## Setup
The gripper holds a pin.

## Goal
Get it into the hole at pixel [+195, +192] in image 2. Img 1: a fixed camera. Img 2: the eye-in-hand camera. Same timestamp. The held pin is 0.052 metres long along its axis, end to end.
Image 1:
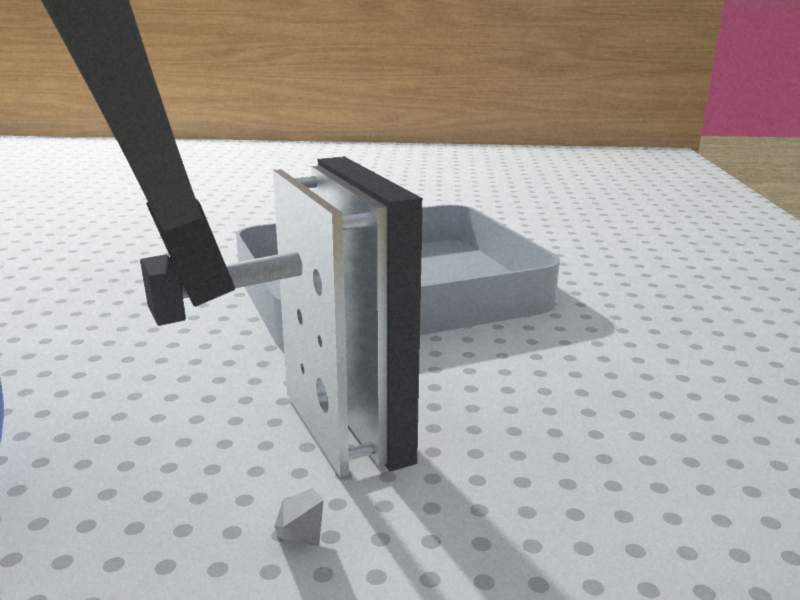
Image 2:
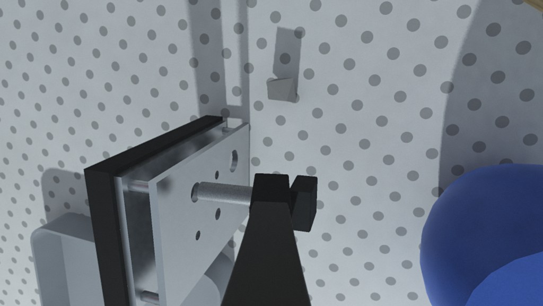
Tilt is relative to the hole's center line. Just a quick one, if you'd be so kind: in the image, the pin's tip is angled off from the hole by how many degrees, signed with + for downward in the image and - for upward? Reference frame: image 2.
+2°
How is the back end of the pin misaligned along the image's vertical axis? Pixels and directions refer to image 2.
Tilted up
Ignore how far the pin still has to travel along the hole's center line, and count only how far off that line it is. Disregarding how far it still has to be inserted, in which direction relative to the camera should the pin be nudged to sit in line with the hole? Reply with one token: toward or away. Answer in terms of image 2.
away
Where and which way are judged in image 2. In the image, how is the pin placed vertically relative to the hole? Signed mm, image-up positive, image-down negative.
+1.1 mm
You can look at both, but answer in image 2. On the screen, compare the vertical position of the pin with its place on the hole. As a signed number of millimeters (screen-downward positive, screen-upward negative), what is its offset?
-1.1 mm
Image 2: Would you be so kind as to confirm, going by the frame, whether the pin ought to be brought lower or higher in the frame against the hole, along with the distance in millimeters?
Lower, 1.1 mm
